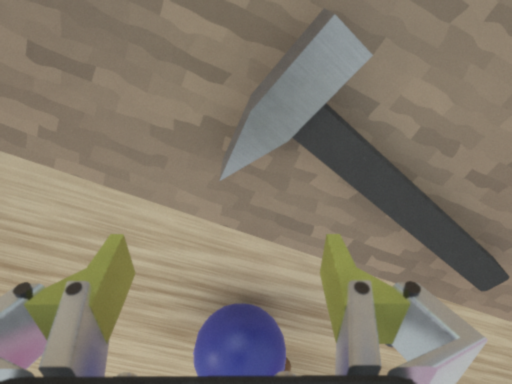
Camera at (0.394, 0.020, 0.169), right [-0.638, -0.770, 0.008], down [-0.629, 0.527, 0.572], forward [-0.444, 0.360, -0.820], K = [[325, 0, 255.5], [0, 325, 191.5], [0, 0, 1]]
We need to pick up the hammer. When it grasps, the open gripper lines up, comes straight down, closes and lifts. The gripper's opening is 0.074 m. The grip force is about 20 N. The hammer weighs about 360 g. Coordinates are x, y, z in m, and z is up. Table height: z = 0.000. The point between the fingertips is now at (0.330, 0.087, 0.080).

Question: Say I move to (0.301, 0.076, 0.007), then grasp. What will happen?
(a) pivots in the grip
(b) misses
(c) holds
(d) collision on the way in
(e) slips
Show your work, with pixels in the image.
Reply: Open fingertips: (219, 183) and (343, 183)
Their height above the table: 0.007 m
Way in: a finger hits the hammer at (357, 190).
Answer: d
